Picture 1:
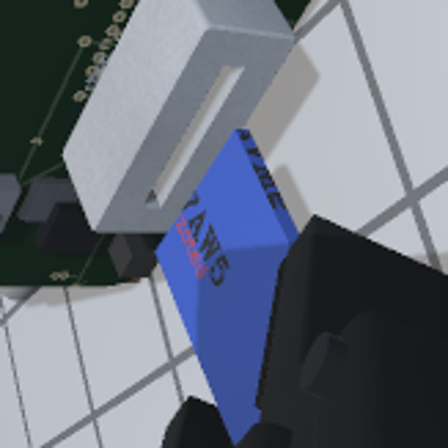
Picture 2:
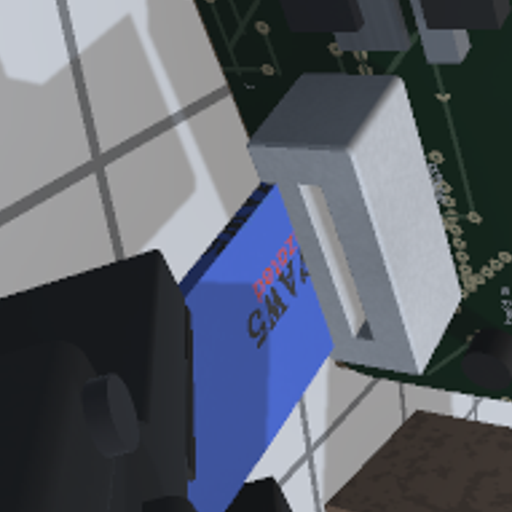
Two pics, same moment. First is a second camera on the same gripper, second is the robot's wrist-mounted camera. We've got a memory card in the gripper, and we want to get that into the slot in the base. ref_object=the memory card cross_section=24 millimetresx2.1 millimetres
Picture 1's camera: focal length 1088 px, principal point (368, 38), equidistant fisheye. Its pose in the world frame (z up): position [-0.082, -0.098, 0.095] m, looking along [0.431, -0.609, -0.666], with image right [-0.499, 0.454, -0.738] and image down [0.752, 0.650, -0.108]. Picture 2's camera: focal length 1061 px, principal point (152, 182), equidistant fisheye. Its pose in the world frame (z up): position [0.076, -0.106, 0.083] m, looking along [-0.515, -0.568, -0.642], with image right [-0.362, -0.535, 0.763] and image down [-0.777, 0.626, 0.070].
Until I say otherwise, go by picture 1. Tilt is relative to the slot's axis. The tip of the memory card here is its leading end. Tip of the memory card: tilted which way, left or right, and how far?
3° to the right
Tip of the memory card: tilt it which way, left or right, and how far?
3° to the left
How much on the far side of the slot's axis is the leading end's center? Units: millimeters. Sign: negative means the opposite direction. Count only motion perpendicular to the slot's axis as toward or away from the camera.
+4
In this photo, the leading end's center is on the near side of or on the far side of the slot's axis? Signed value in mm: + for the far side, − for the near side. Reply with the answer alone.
+4
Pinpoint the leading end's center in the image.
(199, 192)
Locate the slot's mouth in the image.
(190, 140)
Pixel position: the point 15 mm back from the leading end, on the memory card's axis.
(241, 290)
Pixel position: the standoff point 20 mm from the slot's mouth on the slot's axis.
(253, 263)
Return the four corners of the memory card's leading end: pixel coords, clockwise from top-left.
(234, 127), (248, 128), (168, 250), (154, 250)
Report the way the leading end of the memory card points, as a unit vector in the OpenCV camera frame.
[-0.41, -0.69, 0.60]
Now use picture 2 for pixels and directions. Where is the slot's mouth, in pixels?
(338, 267)
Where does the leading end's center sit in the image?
(300, 267)
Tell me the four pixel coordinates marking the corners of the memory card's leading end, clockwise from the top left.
(261, 181), (277, 182), (335, 345), (320, 343)
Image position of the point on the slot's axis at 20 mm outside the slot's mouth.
(257, 391)
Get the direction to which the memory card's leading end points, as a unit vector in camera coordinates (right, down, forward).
[0.54, -0.59, 0.60]
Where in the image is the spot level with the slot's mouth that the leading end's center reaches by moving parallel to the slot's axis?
(319, 238)
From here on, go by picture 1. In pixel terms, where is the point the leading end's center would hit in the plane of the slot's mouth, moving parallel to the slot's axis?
(185, 164)
